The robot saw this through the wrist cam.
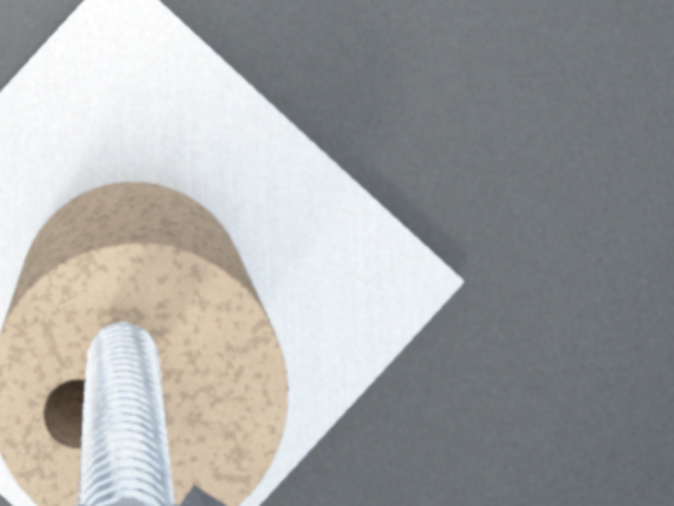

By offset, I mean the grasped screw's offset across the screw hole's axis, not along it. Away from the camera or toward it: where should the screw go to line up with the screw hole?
Away from it
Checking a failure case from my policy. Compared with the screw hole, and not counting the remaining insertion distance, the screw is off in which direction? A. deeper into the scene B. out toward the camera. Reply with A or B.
B
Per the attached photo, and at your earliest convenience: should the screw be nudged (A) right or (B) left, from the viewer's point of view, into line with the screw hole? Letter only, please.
B
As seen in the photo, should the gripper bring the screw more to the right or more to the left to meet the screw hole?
It should bring it more to the left.
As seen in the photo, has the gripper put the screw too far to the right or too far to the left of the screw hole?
It has put it too far to the right.
